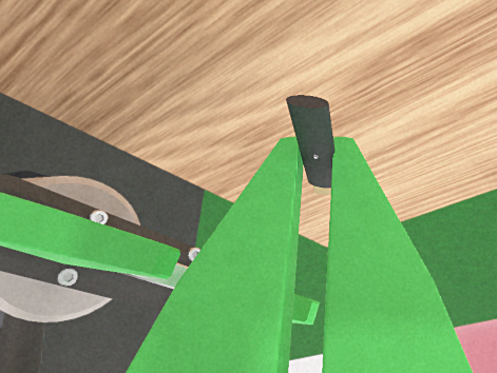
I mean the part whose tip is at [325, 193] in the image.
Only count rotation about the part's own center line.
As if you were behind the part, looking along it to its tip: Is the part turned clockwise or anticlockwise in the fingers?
clockwise
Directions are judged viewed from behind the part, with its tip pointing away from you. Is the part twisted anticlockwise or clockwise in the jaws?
clockwise
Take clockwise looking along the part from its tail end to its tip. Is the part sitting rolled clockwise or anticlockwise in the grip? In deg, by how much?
8° clockwise
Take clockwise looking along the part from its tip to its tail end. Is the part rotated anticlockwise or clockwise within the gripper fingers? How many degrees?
8° anticlockwise
